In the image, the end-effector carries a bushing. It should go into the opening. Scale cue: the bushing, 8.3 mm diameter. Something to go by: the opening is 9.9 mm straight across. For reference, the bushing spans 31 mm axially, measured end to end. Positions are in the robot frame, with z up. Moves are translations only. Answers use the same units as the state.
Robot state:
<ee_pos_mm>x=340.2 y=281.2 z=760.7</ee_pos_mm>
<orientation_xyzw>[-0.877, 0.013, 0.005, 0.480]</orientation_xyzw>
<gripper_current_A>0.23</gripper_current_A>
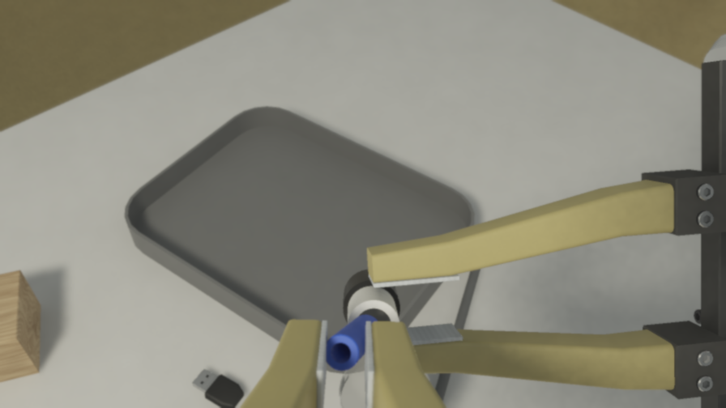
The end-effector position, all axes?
x=340.2 y=281.2 z=760.7
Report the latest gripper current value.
0.23 A
